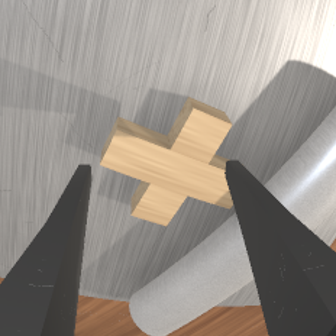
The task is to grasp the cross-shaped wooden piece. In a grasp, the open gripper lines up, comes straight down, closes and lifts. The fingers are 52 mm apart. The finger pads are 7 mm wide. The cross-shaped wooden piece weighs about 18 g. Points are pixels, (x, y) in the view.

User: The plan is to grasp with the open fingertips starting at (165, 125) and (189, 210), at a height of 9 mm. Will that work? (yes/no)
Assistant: yes
